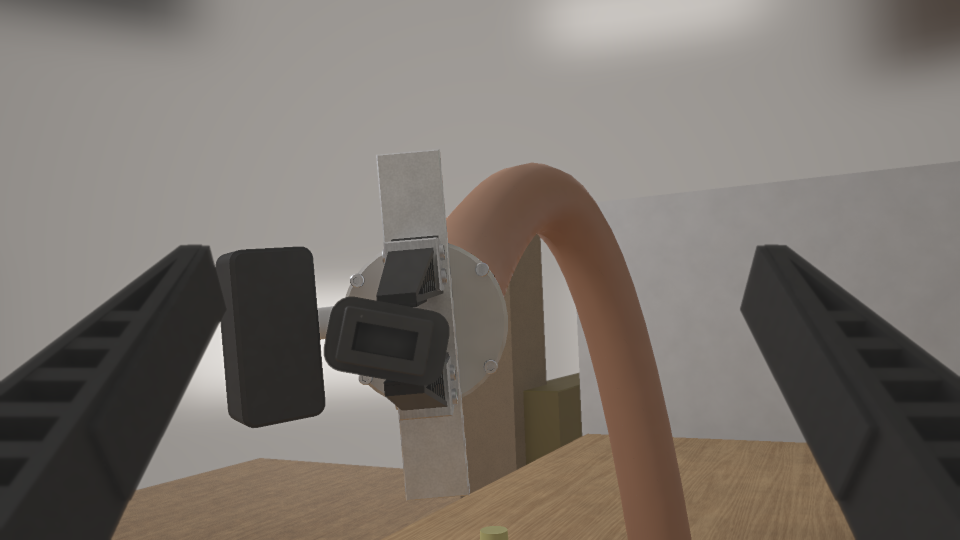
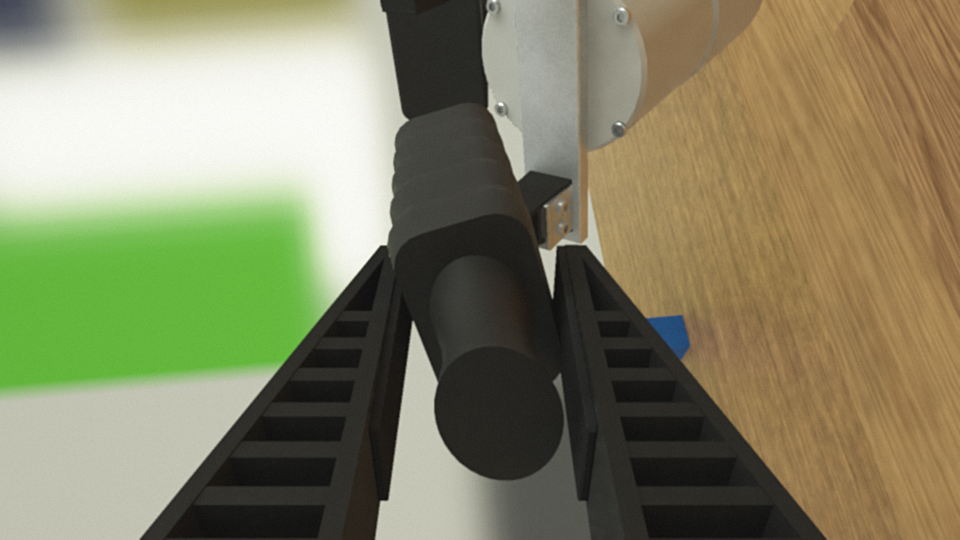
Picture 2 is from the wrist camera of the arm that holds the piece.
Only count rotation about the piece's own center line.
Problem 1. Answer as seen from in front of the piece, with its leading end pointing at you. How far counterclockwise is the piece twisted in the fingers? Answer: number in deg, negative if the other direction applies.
-16
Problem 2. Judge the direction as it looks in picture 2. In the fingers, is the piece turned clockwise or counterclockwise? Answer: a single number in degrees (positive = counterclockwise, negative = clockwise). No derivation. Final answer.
+16
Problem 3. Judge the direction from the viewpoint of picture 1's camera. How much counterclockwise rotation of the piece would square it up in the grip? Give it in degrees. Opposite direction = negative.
+16
